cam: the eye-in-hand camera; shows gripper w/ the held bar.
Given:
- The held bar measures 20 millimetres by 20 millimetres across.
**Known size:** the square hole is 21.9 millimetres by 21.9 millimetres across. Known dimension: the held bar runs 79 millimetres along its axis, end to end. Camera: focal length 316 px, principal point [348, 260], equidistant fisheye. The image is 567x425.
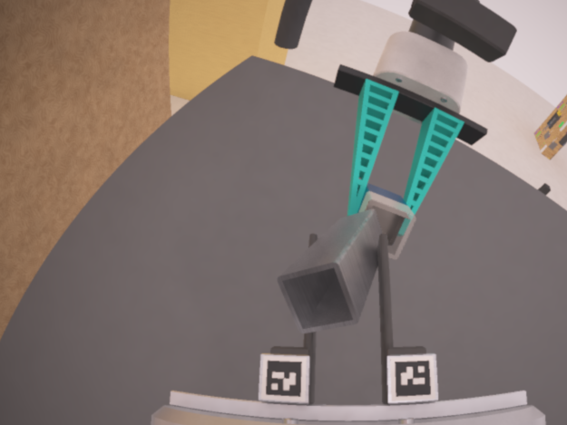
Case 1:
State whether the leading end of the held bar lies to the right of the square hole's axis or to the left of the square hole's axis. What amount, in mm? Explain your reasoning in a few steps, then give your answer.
Leading end at [362, 231], square hole at [384, 230]
Gap along the axis ≈ 4.3 mm
Pushed straight in, it lands at [361, 229]
Its miss has a component of 21.3 px left
Scale that way ≈ 1.88 px/mm
Offset = 21.3 / 1.88 = 11.3 mm
=> left, 11.3 mm

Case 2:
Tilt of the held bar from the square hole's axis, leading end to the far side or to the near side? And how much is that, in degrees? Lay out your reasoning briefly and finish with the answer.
Leading end at [362, 231]
50 mm back along its center line: [339, 265]
If it were straight, that would be at [367, 275]
The difference has a component of 14.3 px to the near side
At about 2.42 px/mm, that's 14.3 / 2.42 = 5.9 mm
Its tail end leans asin(5.9 / 50) = 7° that way, so its leading end points to the far side
=> far side, 7°

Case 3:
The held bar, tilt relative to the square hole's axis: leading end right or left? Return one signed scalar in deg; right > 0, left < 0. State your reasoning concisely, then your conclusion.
Leading end at [362, 231]
50 mm back along its center line: [339, 265]
If it were straight, that would be at [367, 275]
The difference has a component of 24.6 px left
At about 2.68 px/mm, that's 24.6 / 2.68 = 9.2 mm
Its tail end leans asin(9.2 / 50) = 11° that way, so its leading end points right
=> +11

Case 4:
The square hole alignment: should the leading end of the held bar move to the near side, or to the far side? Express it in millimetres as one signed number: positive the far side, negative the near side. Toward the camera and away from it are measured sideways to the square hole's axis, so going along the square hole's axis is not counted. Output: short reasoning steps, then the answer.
Leading end at [362, 231], square hole at [384, 230]
Gap along the axis ≈ 4.3 mm
Pushed straight in, it lands at [361, 229]
Its miss has a component of 6.7 px to the near side
Scale that way ≈ 1.77 px/mm
Offset = 6.7 / 1.77 = 3.8 mm
=> +3.8

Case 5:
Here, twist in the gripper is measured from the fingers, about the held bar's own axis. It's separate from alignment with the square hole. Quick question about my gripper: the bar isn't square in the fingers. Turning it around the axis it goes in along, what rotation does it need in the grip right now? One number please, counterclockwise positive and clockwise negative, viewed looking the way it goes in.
-19°

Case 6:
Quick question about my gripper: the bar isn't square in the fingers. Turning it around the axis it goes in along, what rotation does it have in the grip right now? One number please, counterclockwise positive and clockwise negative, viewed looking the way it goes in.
19°
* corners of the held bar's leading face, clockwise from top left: [338, 218], [374, 208], [386, 244], [350, 253]
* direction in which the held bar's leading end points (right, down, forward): [0.21, -0.34, 0.92]
